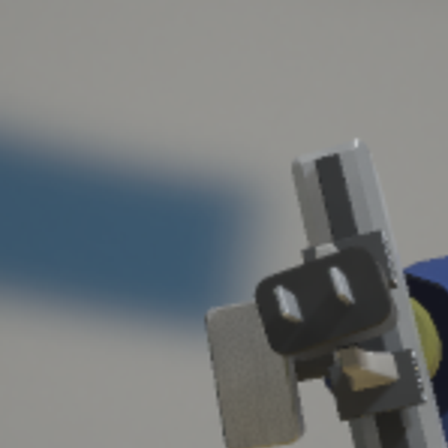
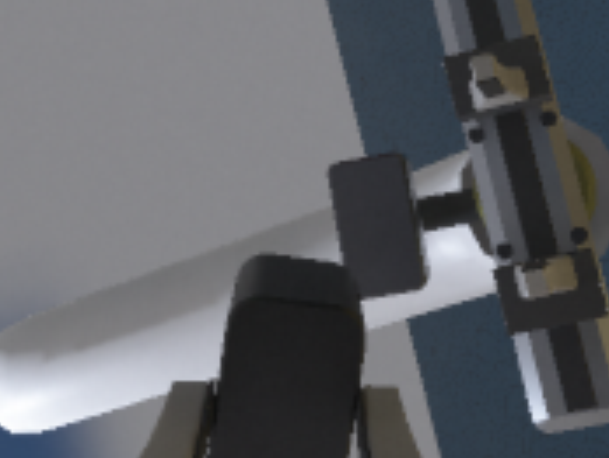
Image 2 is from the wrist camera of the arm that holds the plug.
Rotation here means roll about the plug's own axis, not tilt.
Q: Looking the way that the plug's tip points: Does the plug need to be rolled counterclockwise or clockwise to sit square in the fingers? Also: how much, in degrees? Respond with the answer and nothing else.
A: Counterclockwise, 6°
